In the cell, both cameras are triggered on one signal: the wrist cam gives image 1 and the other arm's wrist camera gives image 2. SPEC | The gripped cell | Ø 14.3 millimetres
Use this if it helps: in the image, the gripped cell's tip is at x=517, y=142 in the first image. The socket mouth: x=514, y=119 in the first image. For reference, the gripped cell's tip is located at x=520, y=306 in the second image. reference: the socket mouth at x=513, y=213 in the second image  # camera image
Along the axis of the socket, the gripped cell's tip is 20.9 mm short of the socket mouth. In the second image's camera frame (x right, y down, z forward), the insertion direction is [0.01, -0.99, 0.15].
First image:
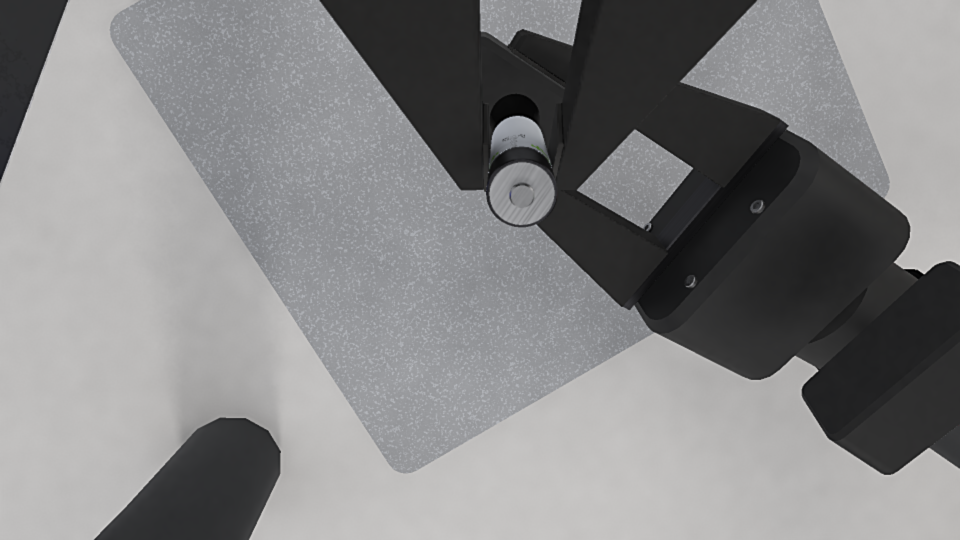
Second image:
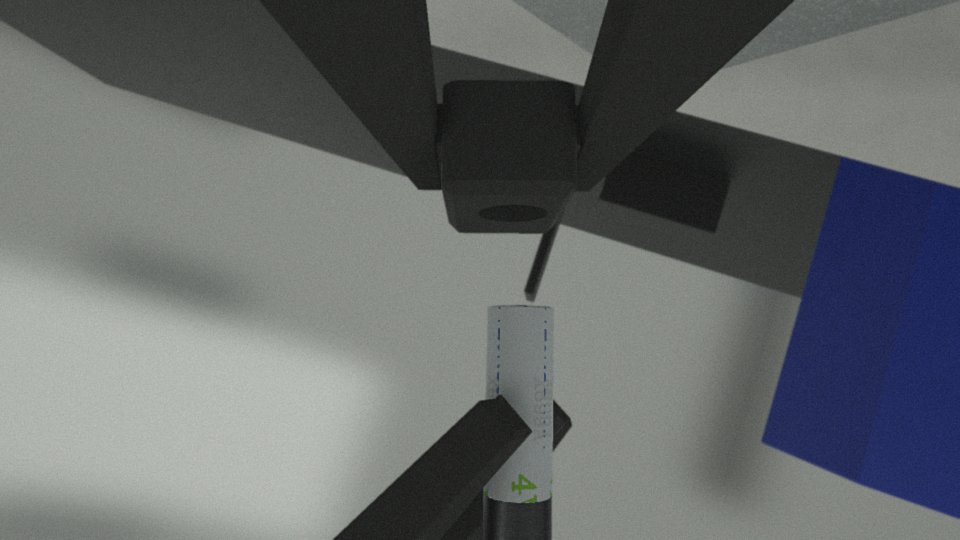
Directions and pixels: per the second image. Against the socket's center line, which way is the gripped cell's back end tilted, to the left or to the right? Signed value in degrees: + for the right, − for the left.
-1

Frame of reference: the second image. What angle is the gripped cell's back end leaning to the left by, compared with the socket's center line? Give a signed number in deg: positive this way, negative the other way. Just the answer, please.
+1

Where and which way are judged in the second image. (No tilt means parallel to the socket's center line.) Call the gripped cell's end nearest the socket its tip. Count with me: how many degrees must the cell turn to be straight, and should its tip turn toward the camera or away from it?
2 degrees, away from the camera.

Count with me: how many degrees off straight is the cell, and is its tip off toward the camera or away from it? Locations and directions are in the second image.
2 degrees, toward the camera.

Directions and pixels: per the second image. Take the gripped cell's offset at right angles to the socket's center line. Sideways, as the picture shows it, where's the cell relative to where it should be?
Too far right

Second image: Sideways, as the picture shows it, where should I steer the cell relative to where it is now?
Further left
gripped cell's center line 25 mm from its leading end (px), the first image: x=519, y=163
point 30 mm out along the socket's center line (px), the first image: x=518, y=143
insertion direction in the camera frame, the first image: [0.02, -0.44, 0.90]
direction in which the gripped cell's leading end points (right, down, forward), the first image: [0.04, -0.41, 0.91]
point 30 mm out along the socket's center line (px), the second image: x=513, y=349
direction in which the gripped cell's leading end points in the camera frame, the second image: [0.02, -0.99, 0.12]
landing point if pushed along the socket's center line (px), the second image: x=520, y=212
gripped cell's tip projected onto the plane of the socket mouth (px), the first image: x=514, y=125
